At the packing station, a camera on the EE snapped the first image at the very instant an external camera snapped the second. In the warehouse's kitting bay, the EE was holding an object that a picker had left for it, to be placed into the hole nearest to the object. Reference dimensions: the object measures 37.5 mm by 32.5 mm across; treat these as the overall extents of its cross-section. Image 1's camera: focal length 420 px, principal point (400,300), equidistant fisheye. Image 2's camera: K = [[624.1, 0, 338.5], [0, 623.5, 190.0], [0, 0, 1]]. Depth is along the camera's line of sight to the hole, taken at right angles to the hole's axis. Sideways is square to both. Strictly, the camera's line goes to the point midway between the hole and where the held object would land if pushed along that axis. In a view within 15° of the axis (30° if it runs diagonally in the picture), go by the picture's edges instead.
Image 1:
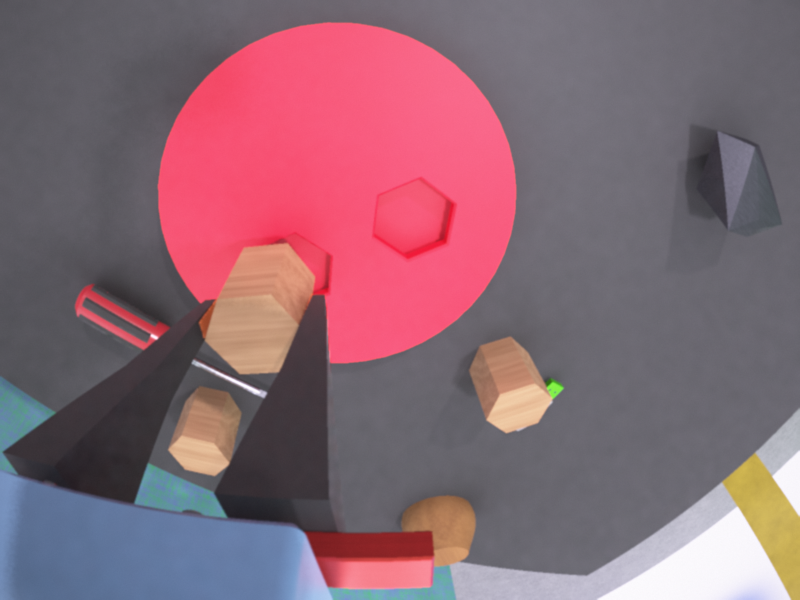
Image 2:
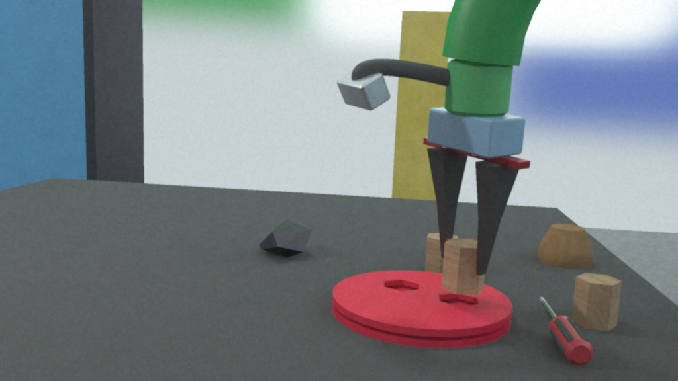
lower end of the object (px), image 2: (462,288)
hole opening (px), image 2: (458,298)
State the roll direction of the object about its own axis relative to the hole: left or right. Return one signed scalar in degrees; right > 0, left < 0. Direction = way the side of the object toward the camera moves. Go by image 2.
-20
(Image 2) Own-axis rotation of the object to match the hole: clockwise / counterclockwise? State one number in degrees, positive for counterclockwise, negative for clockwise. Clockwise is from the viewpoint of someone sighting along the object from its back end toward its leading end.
20
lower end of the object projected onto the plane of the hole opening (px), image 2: (461,301)
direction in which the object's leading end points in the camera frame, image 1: [-0.10, -0.52, 0.85]
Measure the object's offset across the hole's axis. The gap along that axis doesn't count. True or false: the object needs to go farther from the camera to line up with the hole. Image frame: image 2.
True
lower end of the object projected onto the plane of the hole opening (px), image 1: (276,267)
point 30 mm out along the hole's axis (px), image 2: (460,266)
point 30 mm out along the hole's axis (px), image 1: (284,308)
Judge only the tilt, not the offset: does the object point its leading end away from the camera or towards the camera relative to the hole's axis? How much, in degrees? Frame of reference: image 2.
0°
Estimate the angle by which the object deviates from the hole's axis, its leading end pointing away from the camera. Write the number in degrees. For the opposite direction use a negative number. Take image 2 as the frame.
0
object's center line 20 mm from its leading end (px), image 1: (264,305)
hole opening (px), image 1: (293,273)
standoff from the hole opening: 12 mm
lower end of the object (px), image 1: (272,280)
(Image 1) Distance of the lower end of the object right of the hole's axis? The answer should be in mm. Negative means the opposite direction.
-8
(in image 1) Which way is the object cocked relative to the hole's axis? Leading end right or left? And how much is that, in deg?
0°
